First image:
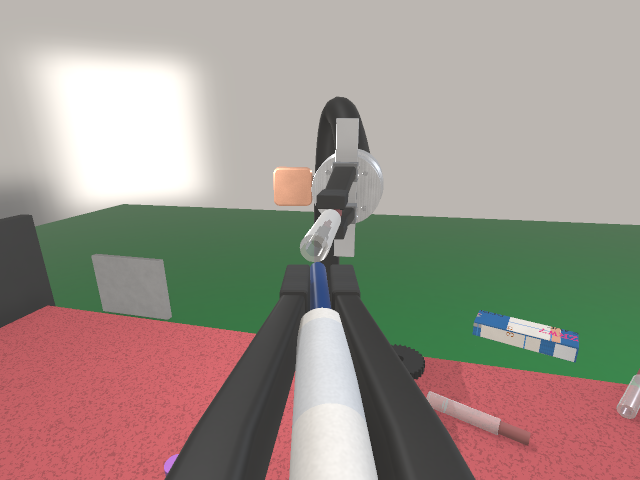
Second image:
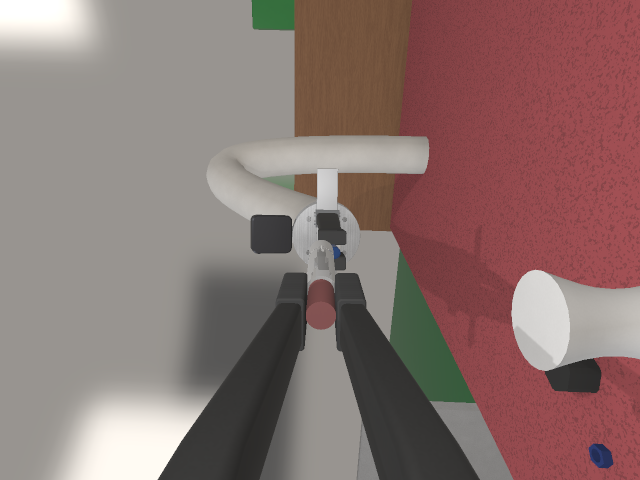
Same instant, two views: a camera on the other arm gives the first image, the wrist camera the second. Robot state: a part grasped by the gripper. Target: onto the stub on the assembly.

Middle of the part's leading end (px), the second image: [321, 251]
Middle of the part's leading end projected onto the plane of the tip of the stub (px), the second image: [321, 250]
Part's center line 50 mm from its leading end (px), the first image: [327, 224]
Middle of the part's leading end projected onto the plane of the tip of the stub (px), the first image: [314, 252]
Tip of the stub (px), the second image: [334, 252]
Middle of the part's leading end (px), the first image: [314, 248]
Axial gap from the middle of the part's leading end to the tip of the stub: 6.3 mm
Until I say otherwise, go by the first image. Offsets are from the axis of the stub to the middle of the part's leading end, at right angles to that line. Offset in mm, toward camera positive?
8.1 mm
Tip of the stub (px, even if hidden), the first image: [317, 269]
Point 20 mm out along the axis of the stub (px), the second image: [336, 256]
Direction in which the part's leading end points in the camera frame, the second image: [0.01, -0.24, 0.97]
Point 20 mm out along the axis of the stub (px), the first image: [316, 256]
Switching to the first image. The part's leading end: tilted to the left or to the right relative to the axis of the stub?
Left
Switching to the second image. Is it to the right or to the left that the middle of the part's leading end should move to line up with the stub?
Right
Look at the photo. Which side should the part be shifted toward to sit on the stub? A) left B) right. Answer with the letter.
B
